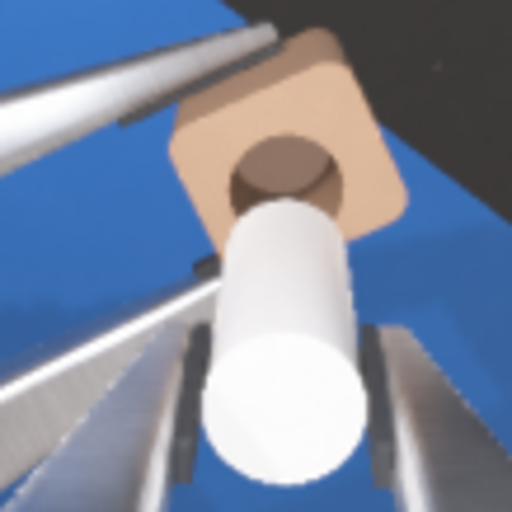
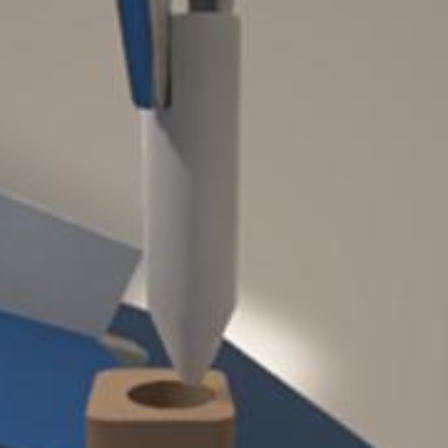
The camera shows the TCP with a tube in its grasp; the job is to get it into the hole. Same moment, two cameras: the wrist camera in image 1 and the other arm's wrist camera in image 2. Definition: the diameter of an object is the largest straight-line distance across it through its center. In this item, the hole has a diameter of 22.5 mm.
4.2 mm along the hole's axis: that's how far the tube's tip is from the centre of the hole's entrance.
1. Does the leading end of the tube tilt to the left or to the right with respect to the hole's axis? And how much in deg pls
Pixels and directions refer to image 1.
Right, 2°

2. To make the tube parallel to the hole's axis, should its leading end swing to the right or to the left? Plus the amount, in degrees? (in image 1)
Left, 2°

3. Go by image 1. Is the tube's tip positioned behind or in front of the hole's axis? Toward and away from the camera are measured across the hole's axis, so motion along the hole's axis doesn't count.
Behind

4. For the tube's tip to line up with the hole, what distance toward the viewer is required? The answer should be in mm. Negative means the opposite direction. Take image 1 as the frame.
6
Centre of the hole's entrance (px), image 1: (286, 190)
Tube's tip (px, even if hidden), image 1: (286, 225)
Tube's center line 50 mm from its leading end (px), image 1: (285, 323)
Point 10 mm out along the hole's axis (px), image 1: (288, 205)
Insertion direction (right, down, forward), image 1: [0.00, -0.23, 0.97]
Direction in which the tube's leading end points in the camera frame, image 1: [0.04, -0.23, 0.97]
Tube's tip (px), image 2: (192, 381)
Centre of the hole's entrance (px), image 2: (171, 394)
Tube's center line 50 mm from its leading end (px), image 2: (191, 170)
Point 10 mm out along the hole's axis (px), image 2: (171, 355)
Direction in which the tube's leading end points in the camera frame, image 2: [0.02, 0.96, 0.29]
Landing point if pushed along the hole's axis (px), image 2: (192, 397)
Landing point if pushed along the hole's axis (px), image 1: (285, 218)
